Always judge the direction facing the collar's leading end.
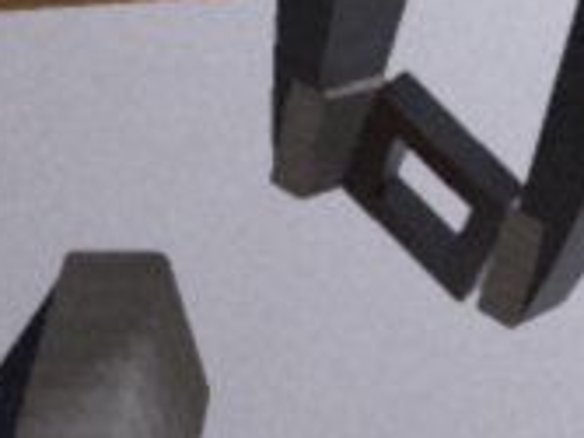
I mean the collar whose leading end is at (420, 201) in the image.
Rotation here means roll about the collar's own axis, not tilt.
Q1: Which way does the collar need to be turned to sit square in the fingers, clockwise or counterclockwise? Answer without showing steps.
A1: counterclockwise

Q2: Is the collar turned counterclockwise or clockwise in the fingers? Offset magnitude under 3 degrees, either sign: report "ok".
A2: clockwise
